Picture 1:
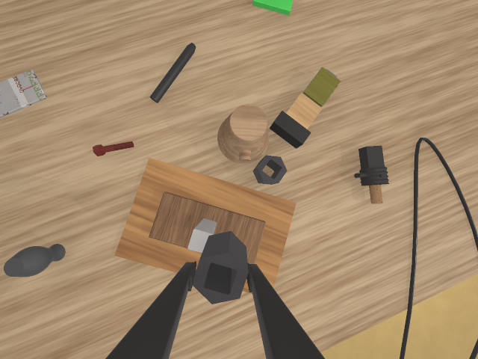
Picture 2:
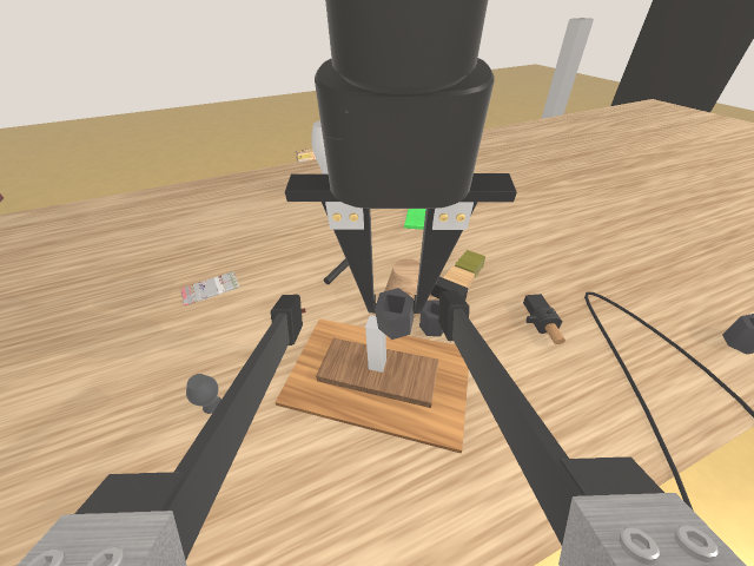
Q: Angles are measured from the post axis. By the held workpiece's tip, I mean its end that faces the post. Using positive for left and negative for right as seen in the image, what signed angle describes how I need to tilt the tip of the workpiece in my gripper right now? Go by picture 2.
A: 4°
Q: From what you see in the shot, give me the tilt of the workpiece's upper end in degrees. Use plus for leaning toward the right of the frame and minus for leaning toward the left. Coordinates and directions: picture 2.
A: -4°
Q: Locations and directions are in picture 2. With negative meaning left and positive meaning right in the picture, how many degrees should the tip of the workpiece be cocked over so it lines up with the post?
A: -4°
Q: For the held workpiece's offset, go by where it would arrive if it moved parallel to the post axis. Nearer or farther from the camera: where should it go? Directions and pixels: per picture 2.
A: farther
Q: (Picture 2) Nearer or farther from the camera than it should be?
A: nearer
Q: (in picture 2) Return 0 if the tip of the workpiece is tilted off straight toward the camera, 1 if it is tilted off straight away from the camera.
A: 1
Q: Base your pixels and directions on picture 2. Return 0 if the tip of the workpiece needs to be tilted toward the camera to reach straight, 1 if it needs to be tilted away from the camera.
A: 0
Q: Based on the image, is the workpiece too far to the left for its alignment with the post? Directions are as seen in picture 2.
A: No
